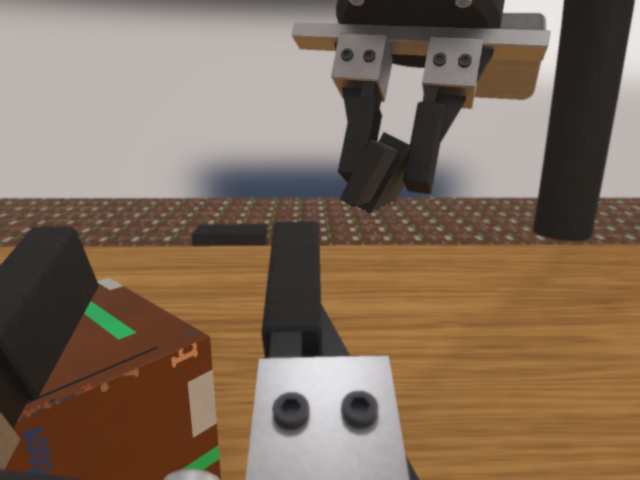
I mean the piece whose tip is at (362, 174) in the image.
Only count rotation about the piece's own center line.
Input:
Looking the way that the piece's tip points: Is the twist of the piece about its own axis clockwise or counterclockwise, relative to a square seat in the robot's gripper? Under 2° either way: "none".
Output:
counterclockwise
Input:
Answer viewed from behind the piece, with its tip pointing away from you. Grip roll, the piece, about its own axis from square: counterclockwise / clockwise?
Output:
counterclockwise
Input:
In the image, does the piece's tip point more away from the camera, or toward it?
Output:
toward
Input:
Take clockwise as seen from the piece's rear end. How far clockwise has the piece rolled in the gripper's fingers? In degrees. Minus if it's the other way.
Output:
-21
